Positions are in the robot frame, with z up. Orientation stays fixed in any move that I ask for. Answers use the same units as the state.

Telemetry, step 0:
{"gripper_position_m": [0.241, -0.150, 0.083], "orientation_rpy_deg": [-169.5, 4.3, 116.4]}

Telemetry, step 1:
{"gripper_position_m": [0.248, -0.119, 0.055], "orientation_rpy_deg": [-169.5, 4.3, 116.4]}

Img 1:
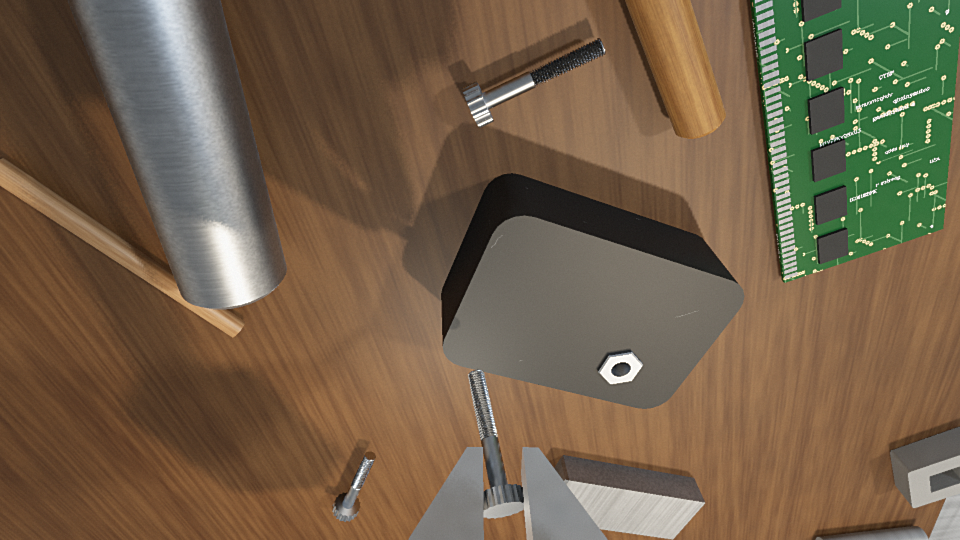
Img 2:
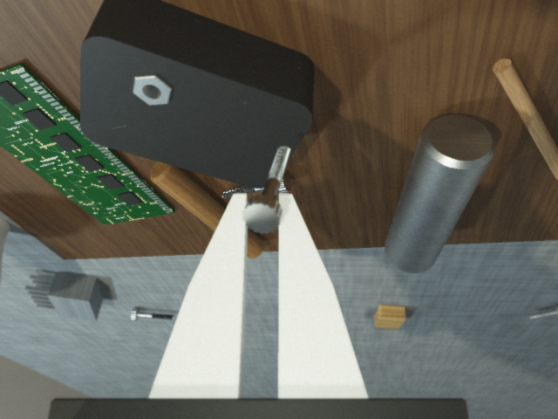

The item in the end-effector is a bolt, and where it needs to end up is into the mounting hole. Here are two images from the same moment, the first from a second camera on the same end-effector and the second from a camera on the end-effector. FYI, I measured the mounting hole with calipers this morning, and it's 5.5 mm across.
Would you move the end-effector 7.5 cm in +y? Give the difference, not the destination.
[0.000, 0.075, 0.000]
